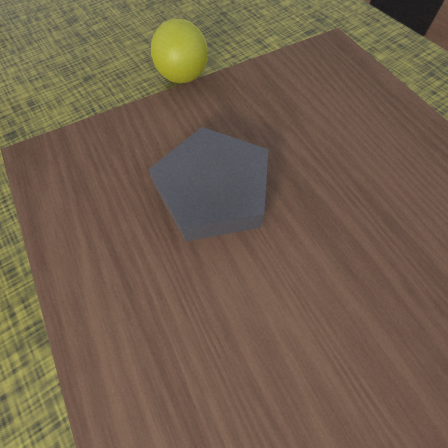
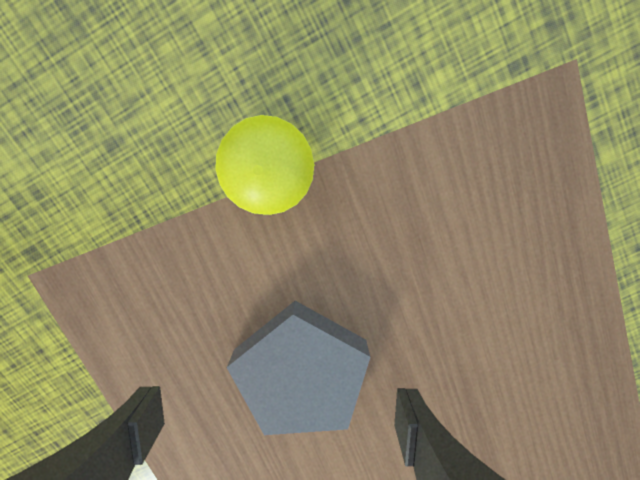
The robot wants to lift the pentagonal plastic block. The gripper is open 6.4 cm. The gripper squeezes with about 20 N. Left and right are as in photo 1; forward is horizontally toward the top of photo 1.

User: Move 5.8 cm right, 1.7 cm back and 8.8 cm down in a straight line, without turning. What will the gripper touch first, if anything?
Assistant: The pentagonal plastic block
